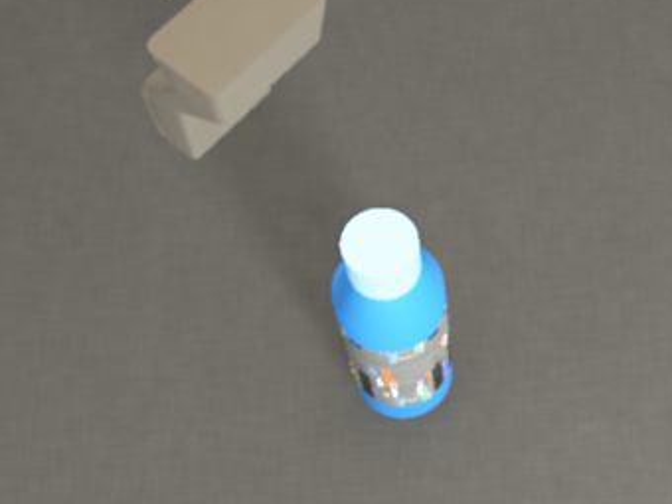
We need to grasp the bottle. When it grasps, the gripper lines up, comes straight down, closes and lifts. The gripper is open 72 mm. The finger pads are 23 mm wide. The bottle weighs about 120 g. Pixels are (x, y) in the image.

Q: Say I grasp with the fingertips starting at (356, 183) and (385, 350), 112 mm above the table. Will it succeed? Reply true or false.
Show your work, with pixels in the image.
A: Way in: clear.
The fingers overlap it by 17 mm from their tips.
Width at the pads: 27 mm
Once gripped, the pads press on it head-on.
Weight: about 120 g
Center of mass: (394, 323), 5 mm horizontally from the middle of where it's gripped
The pads can hold that.
Answer: true
